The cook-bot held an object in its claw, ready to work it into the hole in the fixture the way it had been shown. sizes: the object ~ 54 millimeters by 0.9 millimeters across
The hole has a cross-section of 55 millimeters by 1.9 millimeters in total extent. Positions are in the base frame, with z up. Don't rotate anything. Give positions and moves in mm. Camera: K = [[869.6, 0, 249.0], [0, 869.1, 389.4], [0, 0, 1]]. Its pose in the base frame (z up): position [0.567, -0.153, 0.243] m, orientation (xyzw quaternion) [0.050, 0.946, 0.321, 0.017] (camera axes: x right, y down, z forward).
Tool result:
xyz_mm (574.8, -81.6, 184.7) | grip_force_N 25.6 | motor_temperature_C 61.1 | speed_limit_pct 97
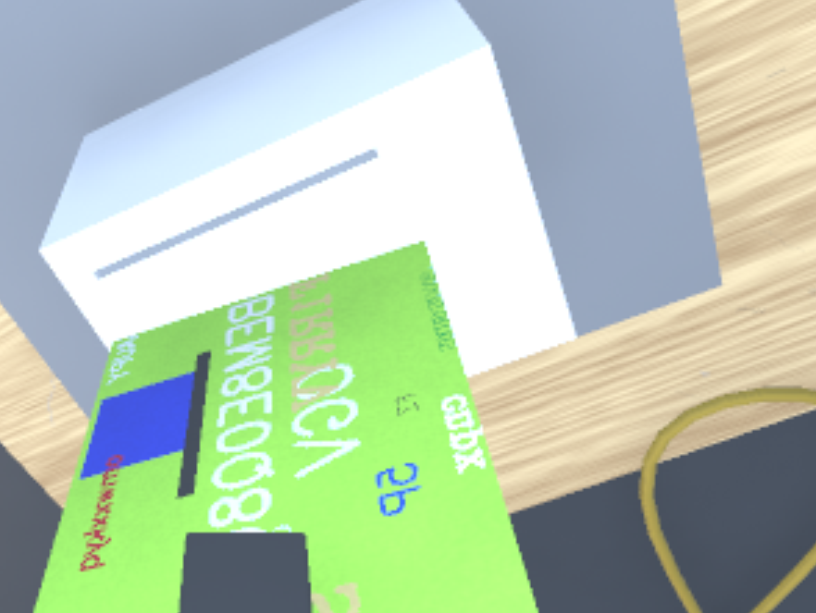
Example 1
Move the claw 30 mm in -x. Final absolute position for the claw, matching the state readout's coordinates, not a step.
(544.8, -81.6, 184.7)
